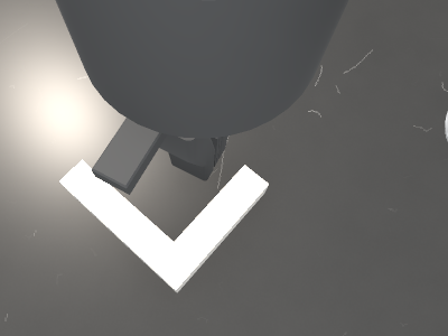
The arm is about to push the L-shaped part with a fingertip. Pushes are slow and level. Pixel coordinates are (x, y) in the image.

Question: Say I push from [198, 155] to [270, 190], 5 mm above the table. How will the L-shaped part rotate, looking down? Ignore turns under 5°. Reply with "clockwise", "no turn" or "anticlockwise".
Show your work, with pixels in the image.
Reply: In the image, it goes mostly right.
The center of mass is at [165, 221].
The push's line passes above the center of mass.
Pushing right, above the center of mass, turns it clockwise.
Answer: clockwise
